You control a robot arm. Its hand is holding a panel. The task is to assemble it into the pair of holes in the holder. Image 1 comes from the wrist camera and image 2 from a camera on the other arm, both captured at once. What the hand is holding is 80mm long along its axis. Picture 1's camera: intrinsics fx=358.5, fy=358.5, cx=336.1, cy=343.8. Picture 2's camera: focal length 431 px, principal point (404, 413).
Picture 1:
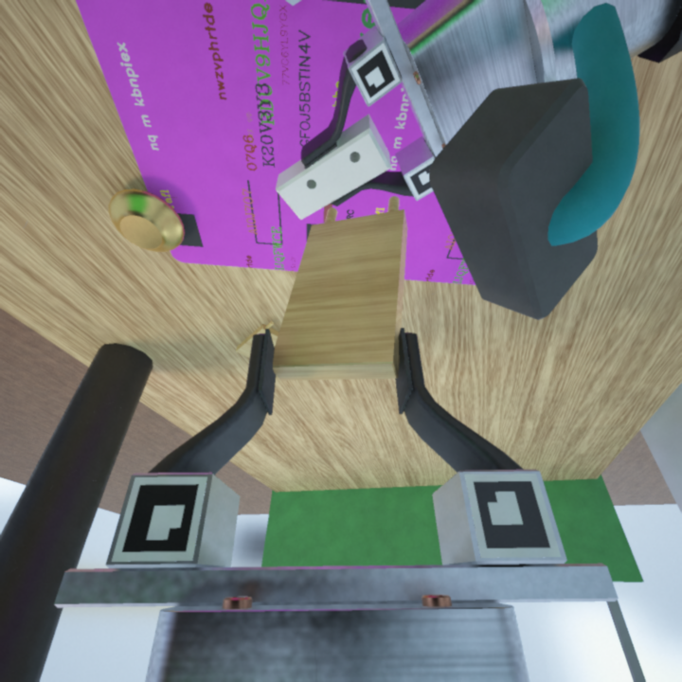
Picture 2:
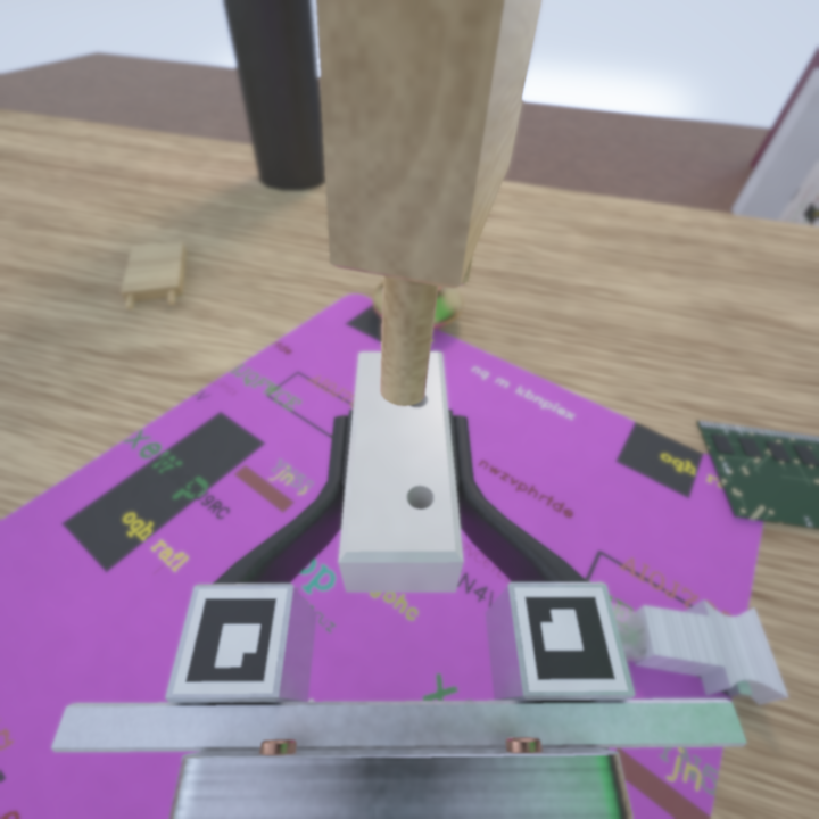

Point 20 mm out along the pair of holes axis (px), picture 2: (421, 374)
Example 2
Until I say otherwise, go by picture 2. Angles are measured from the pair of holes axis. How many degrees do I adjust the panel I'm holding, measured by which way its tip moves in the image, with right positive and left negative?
3°
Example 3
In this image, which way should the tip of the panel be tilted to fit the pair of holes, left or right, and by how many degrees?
Right, 3 degrees
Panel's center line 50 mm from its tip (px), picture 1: (346, 294)
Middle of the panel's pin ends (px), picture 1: (362, 205)
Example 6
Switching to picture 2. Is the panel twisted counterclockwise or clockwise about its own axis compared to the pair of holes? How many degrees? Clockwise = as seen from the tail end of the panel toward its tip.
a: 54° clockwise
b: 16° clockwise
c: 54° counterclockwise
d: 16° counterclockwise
b
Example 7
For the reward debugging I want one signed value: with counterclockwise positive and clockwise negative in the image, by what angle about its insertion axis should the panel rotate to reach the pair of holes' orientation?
16°
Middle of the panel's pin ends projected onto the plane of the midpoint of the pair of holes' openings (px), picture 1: (361, 153)
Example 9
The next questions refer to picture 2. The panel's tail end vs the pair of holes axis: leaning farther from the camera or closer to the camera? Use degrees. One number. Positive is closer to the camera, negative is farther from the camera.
-7
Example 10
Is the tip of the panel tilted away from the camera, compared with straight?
No
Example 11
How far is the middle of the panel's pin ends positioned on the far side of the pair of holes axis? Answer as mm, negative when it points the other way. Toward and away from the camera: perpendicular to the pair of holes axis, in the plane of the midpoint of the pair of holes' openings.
-16.4
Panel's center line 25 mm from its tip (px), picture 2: (468, 37)
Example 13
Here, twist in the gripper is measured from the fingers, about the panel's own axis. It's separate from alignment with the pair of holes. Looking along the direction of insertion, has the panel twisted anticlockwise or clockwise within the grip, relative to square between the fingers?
anticlockwise
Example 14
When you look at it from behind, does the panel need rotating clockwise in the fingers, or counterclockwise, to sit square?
clockwise
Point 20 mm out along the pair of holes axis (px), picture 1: (331, 193)
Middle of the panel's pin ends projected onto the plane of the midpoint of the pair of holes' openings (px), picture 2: (420, 512)
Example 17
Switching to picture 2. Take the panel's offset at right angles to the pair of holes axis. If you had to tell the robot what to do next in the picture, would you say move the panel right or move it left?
I'd say move it left.
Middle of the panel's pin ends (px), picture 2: (432, 327)
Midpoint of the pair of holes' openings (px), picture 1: (332, 171)
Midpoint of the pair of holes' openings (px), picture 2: (418, 443)
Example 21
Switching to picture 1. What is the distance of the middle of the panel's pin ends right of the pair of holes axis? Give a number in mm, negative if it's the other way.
13.9
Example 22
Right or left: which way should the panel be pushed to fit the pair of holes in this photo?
It should be pushed to the left.
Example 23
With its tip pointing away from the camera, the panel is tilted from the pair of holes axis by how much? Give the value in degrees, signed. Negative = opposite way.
-1
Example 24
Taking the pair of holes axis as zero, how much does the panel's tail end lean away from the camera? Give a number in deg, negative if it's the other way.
1
